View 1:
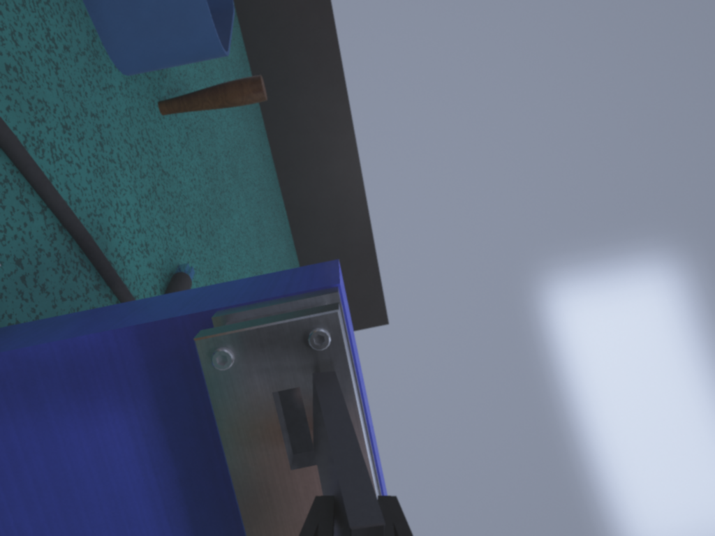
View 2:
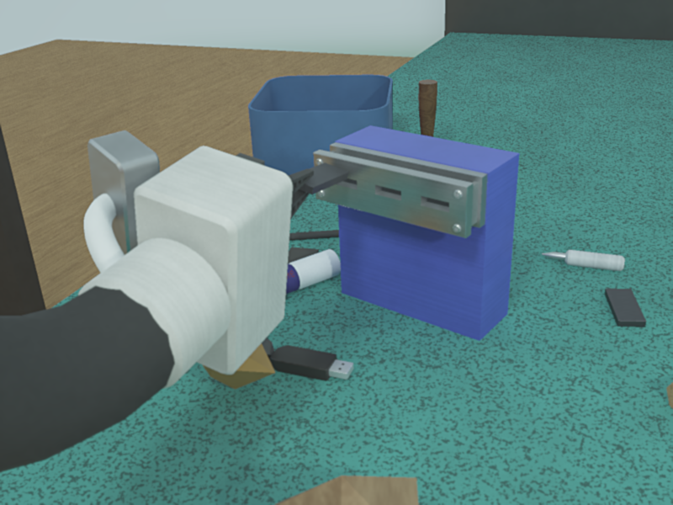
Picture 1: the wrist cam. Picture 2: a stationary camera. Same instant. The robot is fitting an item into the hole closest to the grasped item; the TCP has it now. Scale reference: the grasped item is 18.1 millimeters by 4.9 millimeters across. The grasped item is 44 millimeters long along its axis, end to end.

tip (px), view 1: [323, 408]
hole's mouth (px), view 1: [295, 429]
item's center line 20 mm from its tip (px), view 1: [338, 466]
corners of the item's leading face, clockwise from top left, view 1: [312, 372], [335, 370], [334, 442], [313, 444]
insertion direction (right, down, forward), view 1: [-0.04, -0.17, 0.98]
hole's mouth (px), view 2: [344, 182]
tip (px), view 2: [336, 170]
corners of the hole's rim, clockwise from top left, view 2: [332, 174], [356, 180], [357, 189], [333, 183]
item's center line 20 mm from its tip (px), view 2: [320, 177]
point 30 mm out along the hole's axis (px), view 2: [315, 197]
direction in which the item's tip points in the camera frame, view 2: [0.48, -0.29, 0.83]
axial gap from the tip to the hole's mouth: 2 mm
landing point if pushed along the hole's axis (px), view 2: [338, 169]
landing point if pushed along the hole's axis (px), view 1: [324, 403]
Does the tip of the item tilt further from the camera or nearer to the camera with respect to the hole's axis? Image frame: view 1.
nearer
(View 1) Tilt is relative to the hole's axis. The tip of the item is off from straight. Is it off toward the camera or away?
toward
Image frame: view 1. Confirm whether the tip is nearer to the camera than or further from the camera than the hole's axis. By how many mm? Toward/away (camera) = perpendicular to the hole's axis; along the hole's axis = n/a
7 mm nearer
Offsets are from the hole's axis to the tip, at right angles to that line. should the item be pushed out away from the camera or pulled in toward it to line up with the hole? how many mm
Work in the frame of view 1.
pushed out away from the camera, 7 mm
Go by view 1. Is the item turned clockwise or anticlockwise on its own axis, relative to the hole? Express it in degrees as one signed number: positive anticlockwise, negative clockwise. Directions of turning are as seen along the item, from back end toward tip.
-11
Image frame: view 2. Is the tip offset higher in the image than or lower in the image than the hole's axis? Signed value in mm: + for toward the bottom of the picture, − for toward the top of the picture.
-9
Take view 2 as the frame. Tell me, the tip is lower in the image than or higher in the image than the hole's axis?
higher
